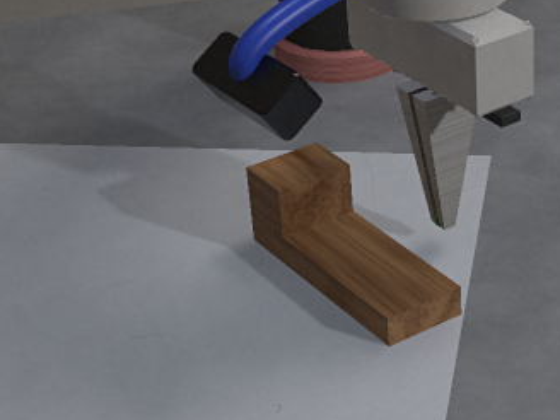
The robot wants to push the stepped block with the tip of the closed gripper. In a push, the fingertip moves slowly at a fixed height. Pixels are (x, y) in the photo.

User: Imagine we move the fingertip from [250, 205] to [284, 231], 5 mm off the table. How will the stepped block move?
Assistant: It slides along with almost no turn.
